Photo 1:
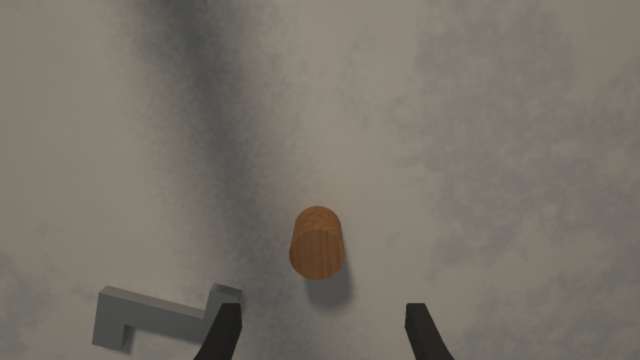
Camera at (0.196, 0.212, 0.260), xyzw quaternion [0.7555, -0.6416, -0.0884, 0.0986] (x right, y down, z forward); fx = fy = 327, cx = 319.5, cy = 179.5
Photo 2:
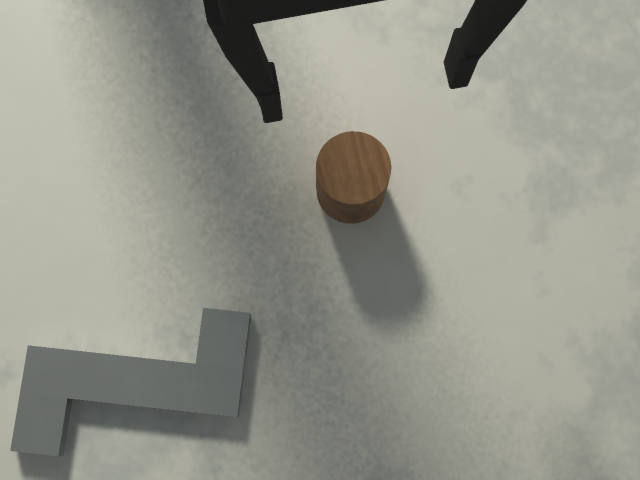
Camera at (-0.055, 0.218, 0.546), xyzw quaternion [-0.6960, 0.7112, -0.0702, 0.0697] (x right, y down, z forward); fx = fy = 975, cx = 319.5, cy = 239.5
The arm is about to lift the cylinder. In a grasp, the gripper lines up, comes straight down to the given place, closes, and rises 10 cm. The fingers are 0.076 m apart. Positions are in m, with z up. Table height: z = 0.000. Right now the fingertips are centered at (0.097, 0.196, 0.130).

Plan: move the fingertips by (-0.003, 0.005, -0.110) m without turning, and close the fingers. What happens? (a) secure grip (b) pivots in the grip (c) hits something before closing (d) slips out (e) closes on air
a
